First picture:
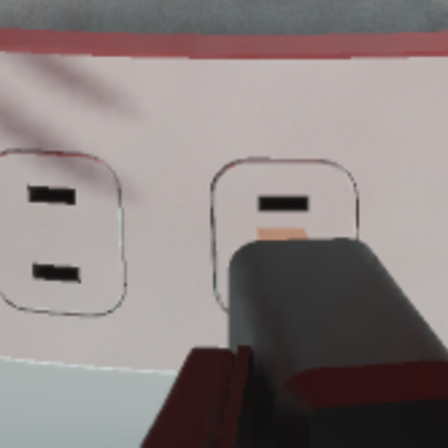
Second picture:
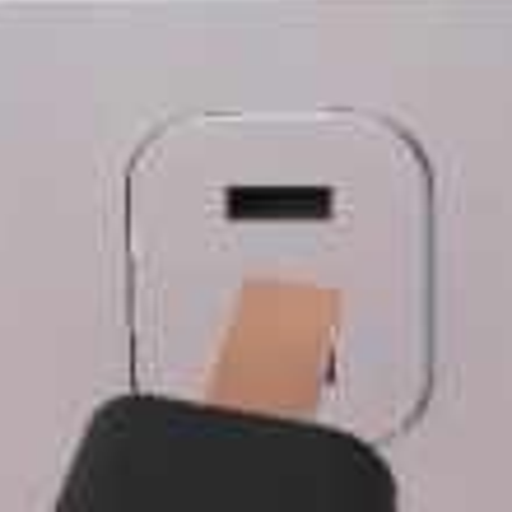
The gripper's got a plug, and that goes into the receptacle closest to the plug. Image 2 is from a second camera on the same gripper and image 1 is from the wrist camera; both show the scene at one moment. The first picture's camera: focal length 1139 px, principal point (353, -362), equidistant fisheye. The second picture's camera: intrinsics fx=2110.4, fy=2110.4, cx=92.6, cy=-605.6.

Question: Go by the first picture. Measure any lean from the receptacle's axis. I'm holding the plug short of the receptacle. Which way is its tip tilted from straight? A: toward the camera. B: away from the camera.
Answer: B

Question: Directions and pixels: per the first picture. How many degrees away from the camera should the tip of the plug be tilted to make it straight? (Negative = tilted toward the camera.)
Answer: -3°

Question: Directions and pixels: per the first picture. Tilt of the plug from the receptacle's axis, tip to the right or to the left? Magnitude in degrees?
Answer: left, 13°

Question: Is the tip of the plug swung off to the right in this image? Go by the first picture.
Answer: No.

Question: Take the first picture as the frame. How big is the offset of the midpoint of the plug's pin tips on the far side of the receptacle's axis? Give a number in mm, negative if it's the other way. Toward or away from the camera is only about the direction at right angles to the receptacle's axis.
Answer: 1

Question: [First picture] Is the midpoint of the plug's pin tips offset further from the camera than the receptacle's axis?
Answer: yes

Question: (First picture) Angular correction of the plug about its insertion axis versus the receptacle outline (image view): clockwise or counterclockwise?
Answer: counterclockwise

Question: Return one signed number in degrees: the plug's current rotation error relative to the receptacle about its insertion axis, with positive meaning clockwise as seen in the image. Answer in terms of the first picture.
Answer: 2
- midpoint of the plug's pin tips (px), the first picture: (278, 274)
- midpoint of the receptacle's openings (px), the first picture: (285, 244)
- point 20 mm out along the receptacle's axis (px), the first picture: (272, 290)
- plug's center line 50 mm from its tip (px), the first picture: (355, 436)
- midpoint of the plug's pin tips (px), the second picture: (290, 377)
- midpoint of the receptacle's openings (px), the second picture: (280, 286)
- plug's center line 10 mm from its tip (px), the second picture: (264, 480)
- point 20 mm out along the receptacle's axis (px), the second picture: (300, 482)
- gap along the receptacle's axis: 11 mm
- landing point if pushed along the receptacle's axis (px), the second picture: (280, 274)
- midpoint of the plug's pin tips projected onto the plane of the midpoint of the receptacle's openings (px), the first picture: (285, 249)
